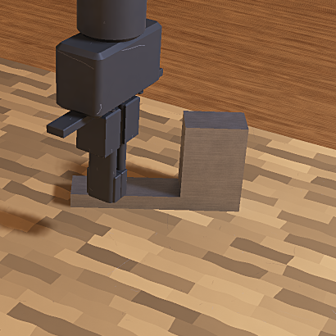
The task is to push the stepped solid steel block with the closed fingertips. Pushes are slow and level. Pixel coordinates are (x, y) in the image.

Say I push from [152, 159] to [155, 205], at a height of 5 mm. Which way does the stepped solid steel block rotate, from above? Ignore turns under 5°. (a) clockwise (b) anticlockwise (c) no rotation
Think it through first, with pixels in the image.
In the image, it goes mostly down.
The center of mass is at [191, 168]. Projected to the push's height, it's at [189, 195].
The push's line passes left of the center of mass.
Pushing down, left of the center of mass, turns it counterclockwise.
Answer: b
